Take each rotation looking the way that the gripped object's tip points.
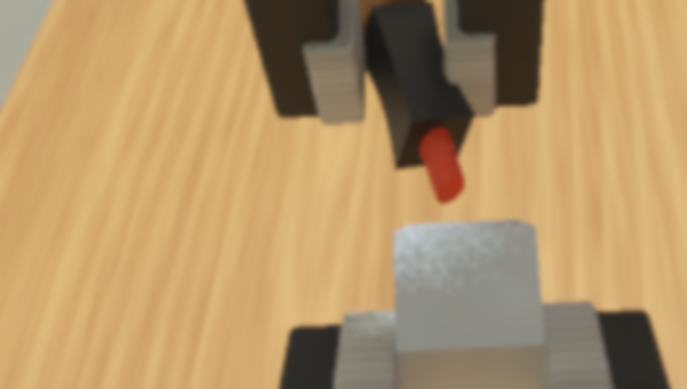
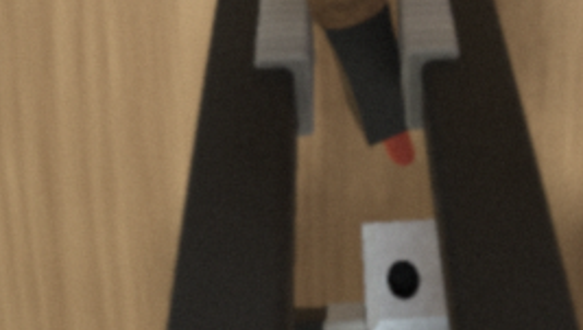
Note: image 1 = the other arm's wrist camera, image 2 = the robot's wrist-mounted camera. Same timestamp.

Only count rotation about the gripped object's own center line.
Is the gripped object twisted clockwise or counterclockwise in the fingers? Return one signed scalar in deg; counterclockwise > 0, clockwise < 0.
15
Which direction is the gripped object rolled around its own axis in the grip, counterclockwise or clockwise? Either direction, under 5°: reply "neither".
counterclockwise
